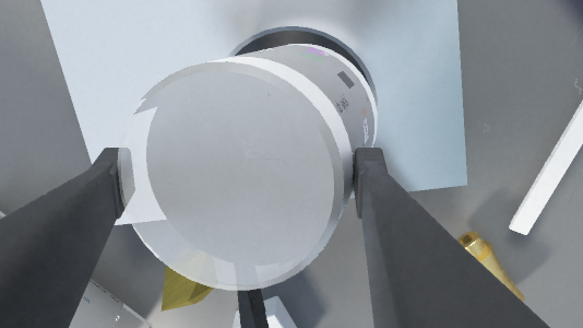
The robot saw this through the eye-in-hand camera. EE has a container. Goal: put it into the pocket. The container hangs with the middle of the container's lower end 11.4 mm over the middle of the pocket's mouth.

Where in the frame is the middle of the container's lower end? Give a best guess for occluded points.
[302, 120]
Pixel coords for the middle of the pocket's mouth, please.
[293, 110]
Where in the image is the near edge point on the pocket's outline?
[307, 33]
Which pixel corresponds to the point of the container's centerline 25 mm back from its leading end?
[288, 131]
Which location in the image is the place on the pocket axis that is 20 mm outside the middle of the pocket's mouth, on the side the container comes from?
[290, 128]
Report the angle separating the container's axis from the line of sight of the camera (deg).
14
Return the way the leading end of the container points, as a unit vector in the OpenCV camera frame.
[0.18, -0.24, 0.95]
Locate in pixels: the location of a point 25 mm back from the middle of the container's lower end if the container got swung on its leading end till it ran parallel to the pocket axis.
[298, 145]
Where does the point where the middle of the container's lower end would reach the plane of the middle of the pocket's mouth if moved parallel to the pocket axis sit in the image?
[304, 110]
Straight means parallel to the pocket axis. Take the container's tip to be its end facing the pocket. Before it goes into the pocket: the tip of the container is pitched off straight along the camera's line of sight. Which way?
Away from the lens
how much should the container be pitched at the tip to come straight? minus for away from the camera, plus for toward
+10°
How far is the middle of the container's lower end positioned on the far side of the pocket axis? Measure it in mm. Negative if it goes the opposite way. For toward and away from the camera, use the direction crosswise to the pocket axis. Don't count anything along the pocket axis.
-0.9
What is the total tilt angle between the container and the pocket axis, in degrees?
14
